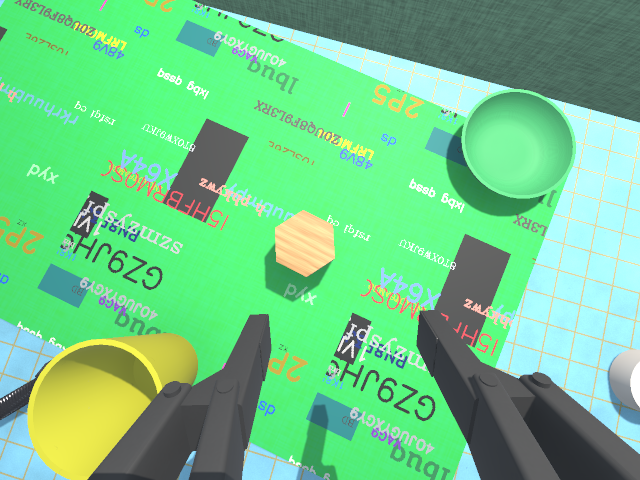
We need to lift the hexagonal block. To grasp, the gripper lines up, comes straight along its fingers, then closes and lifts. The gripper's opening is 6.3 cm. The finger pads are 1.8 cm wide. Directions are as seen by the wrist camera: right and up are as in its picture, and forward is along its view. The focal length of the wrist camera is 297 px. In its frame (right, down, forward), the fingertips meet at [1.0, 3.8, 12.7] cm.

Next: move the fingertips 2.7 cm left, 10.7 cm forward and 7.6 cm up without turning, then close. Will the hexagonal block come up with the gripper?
No.
